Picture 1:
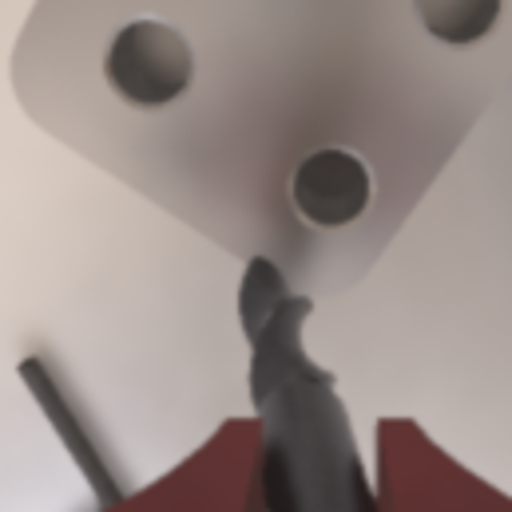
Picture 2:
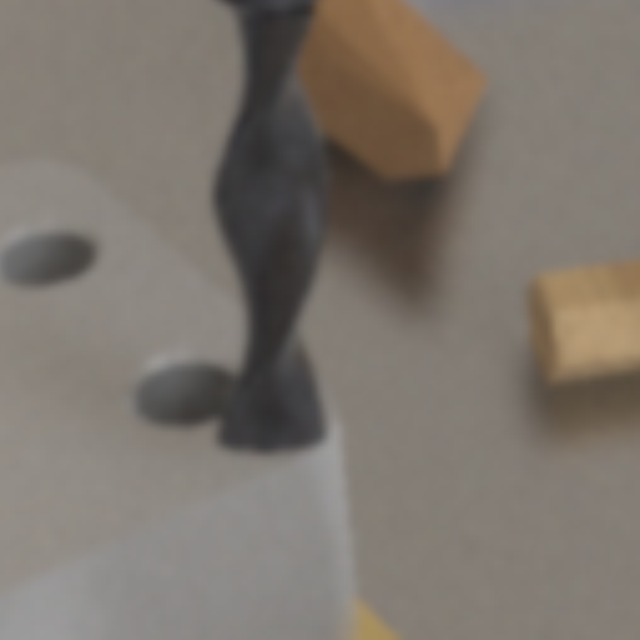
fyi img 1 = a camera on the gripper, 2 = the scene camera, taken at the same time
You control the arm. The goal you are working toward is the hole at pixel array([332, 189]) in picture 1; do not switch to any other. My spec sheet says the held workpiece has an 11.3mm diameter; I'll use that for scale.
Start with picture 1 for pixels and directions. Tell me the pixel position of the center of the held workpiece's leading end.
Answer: (271, 286)
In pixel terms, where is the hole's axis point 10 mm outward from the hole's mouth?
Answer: (332, 204)
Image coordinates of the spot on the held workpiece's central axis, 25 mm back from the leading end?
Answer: (284, 345)
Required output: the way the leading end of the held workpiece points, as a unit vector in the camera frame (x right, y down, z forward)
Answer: [-0.11, -0.49, 0.86]
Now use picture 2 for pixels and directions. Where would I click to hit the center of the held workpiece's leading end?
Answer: (271, 439)
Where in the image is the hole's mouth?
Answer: (186, 387)
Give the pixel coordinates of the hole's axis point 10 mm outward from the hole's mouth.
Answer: (176, 311)
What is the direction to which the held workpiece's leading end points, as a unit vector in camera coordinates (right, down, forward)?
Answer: [0.03, 0.90, 0.43]
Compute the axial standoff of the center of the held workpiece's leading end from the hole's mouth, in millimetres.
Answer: 3.7 mm
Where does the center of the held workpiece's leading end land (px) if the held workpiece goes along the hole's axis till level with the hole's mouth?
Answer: (274, 468)
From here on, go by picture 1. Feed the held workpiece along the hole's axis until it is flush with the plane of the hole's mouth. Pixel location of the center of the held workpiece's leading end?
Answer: (272, 280)
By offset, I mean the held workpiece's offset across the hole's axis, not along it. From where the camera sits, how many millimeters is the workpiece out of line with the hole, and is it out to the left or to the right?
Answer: 9.5 mm, to the left
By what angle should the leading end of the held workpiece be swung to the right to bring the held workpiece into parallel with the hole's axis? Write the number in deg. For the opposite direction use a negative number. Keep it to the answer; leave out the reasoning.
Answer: 6
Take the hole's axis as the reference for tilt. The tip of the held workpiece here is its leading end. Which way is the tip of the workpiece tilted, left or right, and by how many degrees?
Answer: Left, 6 degrees
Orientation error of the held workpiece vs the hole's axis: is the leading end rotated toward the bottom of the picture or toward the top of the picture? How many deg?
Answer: Up, 3 degrees
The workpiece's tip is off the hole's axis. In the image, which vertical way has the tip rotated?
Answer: Up
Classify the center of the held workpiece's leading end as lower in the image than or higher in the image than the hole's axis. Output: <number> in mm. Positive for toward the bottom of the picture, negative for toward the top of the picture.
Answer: 14.3
